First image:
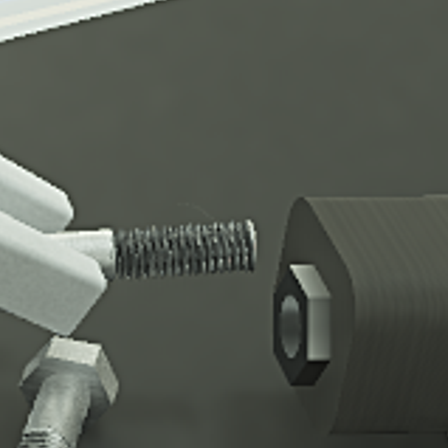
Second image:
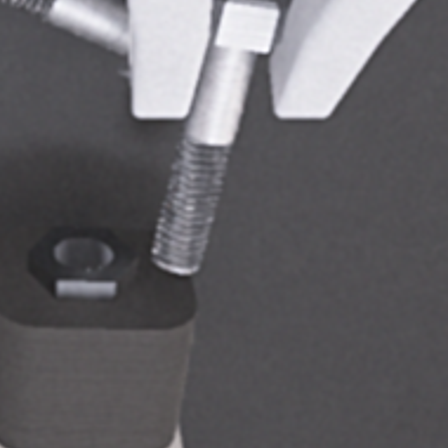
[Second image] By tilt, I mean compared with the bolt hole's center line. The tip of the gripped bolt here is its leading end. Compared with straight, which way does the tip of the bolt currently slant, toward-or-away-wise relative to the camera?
Toward the camera

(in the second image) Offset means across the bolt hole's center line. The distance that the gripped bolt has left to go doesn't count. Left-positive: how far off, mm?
-14.6 mm

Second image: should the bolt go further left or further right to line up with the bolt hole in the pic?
further left

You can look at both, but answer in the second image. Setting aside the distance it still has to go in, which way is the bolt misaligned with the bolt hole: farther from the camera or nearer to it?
Nearer

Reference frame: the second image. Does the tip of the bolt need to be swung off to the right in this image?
Yes.

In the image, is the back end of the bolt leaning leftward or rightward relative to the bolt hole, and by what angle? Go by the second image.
Rightward, 5°
